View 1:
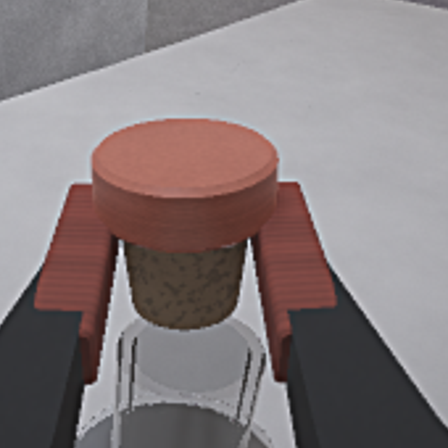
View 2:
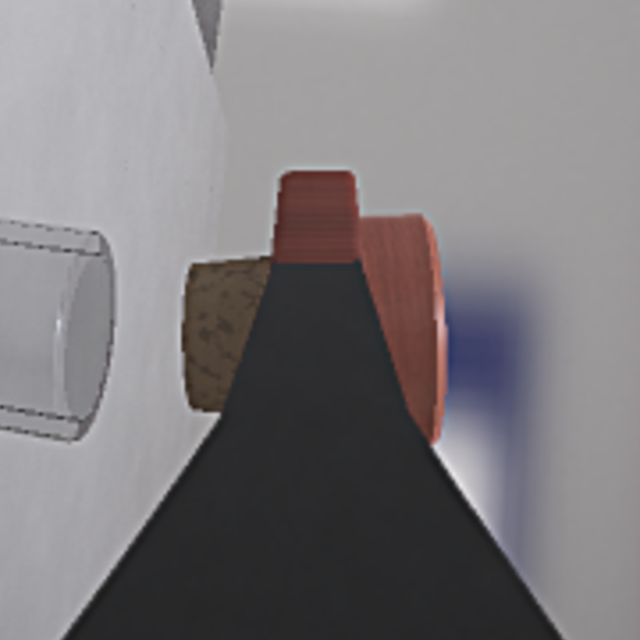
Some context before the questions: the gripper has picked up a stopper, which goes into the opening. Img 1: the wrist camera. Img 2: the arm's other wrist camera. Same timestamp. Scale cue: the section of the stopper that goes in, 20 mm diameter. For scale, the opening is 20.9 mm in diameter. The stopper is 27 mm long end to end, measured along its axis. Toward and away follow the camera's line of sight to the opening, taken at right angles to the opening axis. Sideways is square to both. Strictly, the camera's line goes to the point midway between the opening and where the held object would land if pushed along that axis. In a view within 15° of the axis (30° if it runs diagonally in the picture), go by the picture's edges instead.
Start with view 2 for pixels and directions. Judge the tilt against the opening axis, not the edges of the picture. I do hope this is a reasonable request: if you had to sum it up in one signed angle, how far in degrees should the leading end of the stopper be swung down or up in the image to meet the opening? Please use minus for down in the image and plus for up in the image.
+6°
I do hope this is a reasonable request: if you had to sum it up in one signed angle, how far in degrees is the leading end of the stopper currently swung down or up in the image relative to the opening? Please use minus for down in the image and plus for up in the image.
-6°
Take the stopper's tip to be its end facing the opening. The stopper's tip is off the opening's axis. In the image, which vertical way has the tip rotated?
Down
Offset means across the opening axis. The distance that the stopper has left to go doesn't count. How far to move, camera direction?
1.7 mm away from the camera.
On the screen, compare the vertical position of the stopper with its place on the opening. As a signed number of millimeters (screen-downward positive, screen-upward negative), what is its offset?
-1.6 mm
